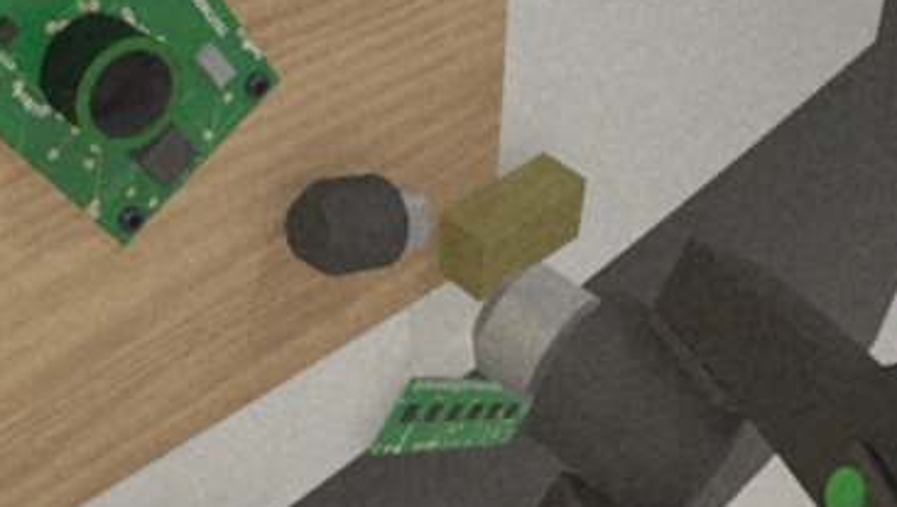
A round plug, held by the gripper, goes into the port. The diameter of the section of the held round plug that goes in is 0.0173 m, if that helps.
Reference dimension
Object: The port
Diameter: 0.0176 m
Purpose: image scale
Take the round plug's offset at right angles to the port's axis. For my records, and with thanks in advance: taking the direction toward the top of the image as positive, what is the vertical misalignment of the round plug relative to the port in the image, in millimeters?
+7.0 mm
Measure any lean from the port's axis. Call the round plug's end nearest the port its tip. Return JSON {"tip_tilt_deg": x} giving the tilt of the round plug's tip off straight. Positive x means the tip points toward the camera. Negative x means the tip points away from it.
{"tip_tilt_deg": 7}
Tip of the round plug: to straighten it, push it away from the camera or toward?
Away
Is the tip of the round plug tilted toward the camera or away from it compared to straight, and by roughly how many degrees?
Toward the camera, 7°
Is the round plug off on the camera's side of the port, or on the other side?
the other side
